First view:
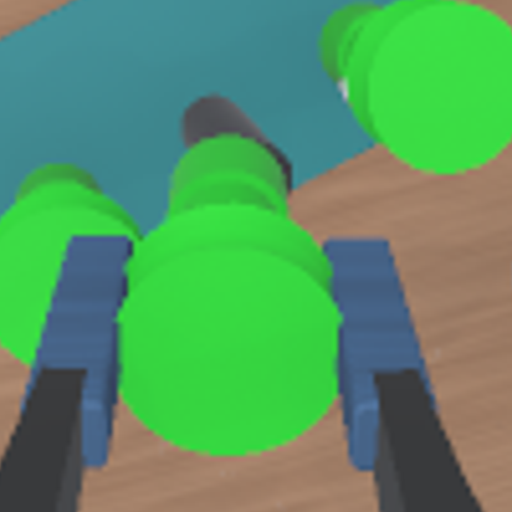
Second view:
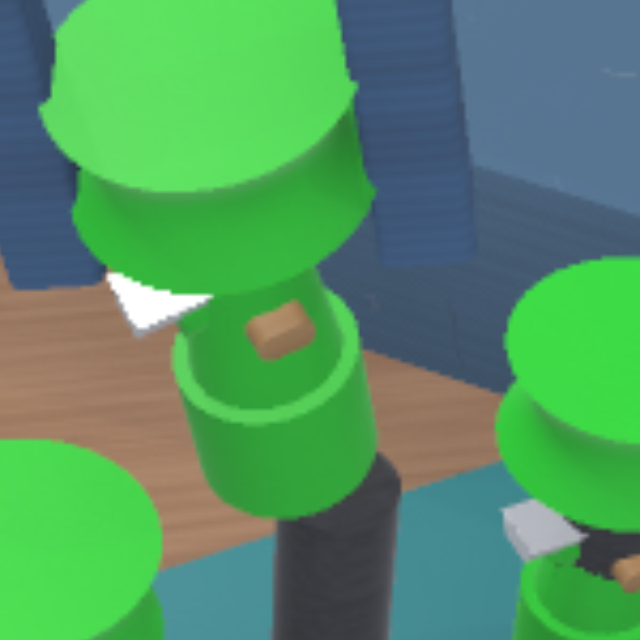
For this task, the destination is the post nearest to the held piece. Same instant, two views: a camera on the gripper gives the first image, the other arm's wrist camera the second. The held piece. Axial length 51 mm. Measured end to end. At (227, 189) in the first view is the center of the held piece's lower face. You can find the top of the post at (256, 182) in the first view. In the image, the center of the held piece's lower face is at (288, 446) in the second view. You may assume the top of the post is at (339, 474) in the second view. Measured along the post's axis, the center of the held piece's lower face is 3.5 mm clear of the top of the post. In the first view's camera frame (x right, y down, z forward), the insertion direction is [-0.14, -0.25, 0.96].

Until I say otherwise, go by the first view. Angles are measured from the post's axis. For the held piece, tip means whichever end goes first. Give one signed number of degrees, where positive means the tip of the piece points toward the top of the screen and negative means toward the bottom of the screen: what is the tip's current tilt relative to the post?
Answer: 7
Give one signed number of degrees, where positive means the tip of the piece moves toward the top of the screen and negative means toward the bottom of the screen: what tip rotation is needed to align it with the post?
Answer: -7
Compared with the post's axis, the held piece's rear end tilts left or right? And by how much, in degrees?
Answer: Left, 9 degrees
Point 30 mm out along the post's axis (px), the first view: (299, 236)
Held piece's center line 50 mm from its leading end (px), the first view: (228, 353)
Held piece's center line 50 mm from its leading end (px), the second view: (201, 74)
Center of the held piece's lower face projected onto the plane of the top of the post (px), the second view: (287, 472)
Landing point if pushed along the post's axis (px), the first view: (224, 184)
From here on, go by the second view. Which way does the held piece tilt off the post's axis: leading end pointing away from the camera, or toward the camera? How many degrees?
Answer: Away, 7 degrees
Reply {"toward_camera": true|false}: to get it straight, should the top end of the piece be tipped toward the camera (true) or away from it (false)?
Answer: {"toward_camera": false}
